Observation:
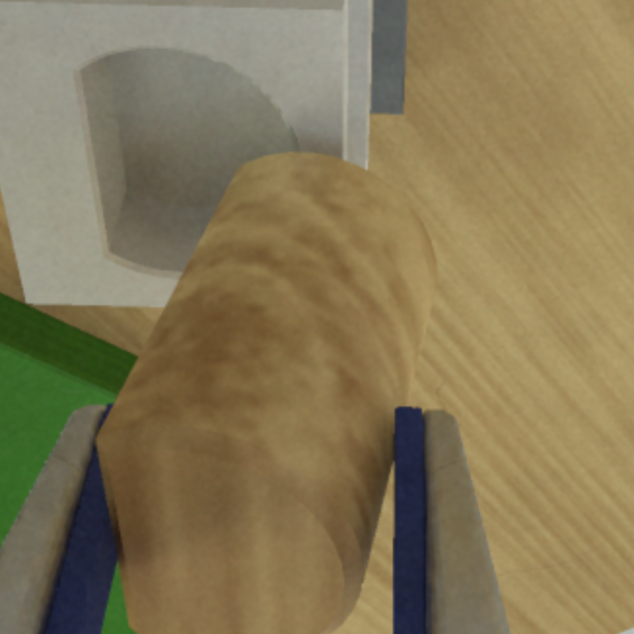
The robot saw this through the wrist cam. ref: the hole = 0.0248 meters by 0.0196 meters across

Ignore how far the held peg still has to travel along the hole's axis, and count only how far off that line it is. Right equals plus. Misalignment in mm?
15 mm

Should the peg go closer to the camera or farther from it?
Closer

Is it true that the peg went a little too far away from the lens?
Yes

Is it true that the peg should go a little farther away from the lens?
No

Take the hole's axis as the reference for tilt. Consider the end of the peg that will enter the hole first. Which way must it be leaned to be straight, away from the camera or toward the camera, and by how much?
Toward the camera, 2°

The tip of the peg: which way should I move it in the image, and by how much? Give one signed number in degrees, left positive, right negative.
10°

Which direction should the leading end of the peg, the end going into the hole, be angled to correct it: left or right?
left

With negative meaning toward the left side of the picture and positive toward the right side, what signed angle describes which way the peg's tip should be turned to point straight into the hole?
-10°
